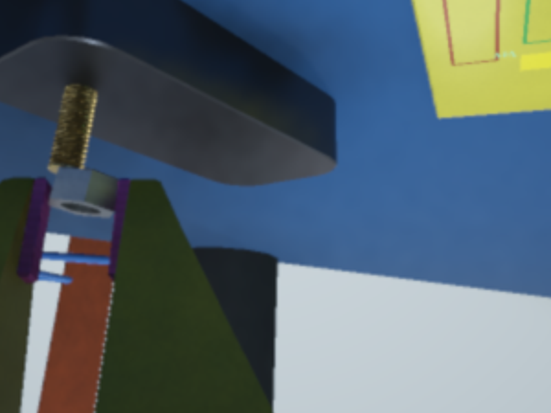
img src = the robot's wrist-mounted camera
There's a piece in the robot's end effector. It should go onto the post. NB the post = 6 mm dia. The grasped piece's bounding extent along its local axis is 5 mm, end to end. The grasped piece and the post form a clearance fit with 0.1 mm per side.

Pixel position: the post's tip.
(65, 171)
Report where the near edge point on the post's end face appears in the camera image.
(65, 166)
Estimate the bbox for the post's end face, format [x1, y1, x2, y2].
[47, 166, 82, 176]
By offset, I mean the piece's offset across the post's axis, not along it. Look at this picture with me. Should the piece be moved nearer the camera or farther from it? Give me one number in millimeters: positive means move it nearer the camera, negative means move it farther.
-8 mm
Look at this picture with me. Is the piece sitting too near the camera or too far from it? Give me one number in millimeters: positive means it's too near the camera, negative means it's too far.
+8 mm
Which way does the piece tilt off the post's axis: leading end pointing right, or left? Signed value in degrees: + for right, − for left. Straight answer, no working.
4
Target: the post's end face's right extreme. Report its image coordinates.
(82, 173)
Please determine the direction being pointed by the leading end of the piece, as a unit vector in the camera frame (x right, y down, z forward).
[0.14, -0.89, 0.43]
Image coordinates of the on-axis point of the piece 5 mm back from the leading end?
(80, 207)
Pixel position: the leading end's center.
(88, 176)
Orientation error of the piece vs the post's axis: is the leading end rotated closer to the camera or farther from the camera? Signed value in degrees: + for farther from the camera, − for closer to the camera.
-1
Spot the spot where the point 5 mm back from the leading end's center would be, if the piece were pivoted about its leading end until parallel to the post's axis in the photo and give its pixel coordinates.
(83, 208)
